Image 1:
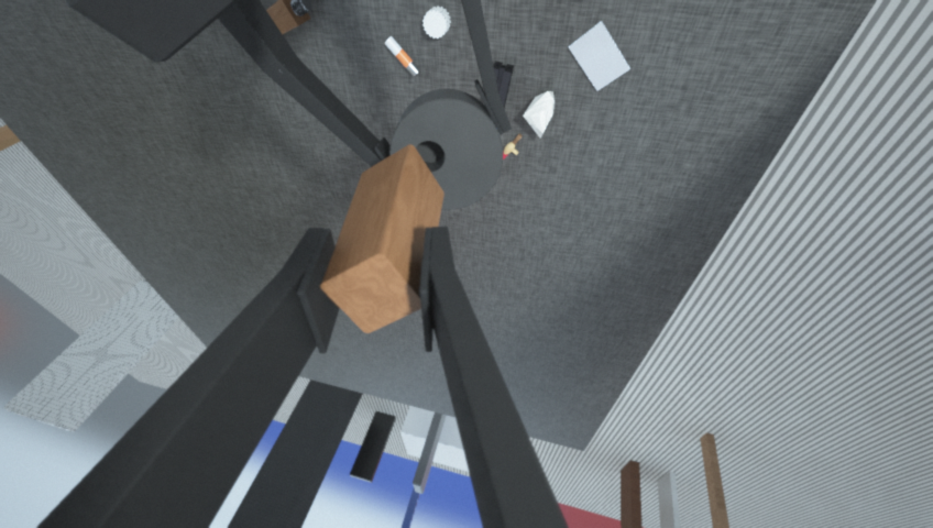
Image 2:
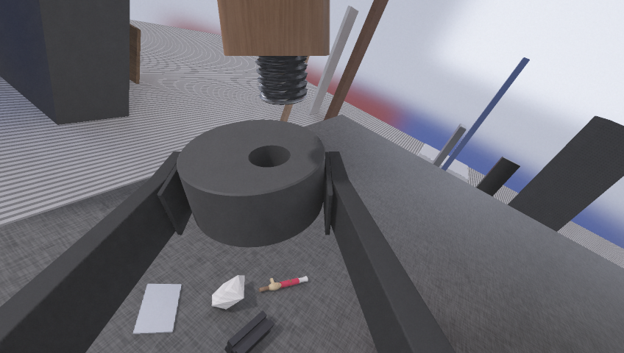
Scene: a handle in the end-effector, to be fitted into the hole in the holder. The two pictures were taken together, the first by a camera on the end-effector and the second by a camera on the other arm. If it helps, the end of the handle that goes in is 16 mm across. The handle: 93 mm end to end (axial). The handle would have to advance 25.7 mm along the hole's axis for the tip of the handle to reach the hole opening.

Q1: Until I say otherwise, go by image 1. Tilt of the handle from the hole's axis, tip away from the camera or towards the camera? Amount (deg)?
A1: 0 degrees
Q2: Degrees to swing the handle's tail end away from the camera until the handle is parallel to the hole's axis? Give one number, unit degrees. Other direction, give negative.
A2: 0
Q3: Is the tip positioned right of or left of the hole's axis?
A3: left
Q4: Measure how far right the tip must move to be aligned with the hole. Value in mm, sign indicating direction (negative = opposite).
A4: 9.2
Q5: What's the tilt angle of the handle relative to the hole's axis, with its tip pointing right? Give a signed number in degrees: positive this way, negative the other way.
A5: 0
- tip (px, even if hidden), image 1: [406, 172]
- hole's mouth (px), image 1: [429, 156]
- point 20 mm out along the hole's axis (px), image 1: [427, 170]
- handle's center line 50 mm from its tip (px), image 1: [393, 222]
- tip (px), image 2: [283, 96]
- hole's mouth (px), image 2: [269, 155]
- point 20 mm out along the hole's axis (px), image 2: [264, 107]
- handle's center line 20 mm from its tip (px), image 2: [279, 26]
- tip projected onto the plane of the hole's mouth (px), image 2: [287, 163]
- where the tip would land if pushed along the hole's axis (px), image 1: [411, 154]
